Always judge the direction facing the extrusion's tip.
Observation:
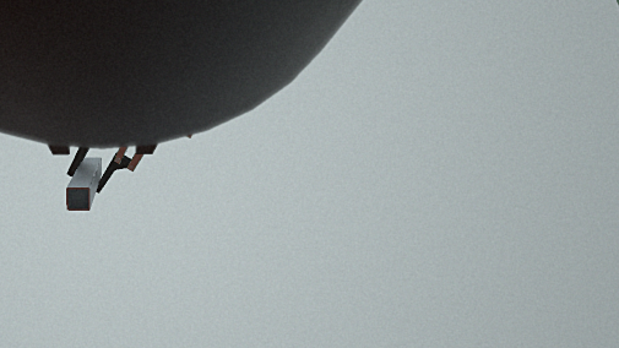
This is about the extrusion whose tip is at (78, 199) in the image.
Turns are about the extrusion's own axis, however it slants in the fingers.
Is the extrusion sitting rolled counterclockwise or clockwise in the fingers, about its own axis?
counterclockwise
